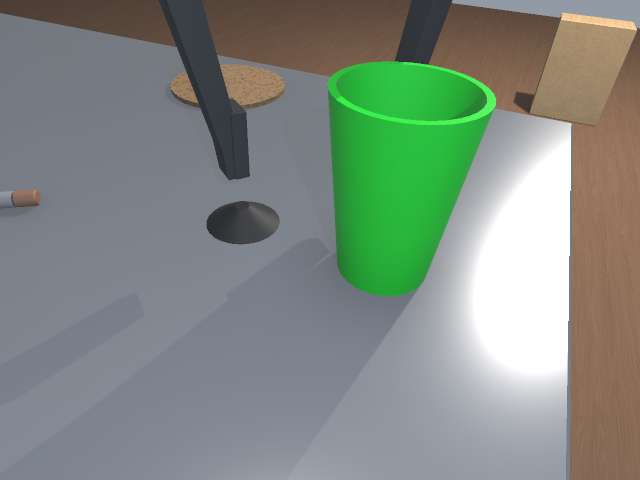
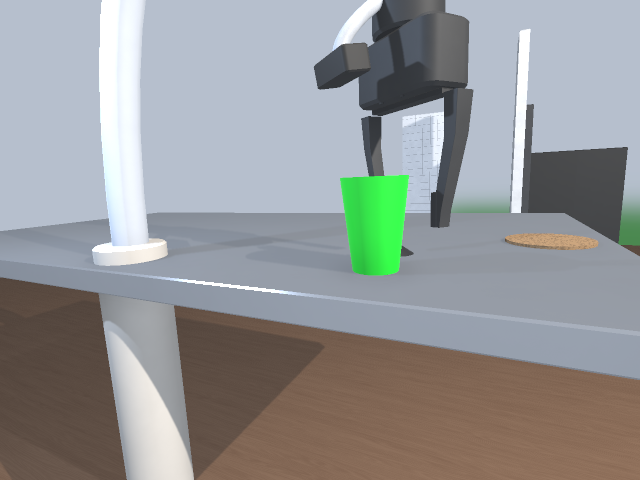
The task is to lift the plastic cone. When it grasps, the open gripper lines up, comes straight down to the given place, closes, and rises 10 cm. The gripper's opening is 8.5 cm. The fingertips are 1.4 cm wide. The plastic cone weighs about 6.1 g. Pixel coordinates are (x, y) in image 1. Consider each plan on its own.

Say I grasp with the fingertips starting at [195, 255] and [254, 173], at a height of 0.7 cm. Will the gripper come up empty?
Yes.

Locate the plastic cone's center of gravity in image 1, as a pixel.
[242, 216]

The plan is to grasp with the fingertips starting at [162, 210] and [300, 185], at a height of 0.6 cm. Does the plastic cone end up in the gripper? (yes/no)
no
